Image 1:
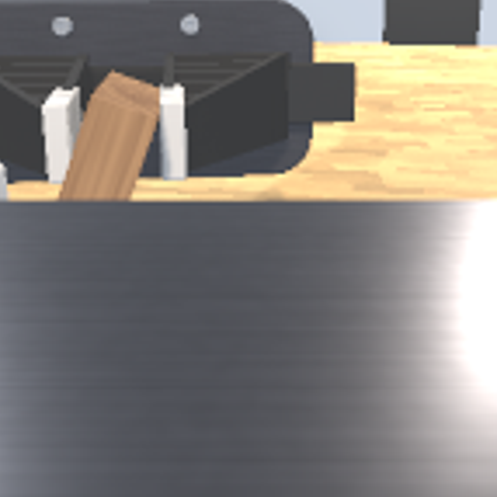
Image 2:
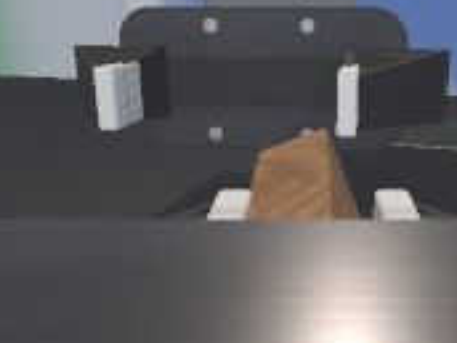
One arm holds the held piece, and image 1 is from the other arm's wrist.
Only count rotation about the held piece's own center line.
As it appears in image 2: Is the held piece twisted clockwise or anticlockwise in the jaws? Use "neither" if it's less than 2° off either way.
Anticlockwise
